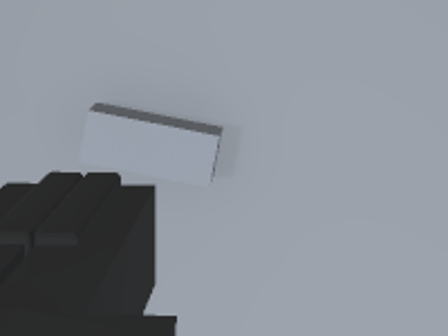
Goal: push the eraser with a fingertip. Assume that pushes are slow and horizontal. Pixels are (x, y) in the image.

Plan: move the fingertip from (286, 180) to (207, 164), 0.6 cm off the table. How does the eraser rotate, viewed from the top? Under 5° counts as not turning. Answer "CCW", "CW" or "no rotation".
no rotation
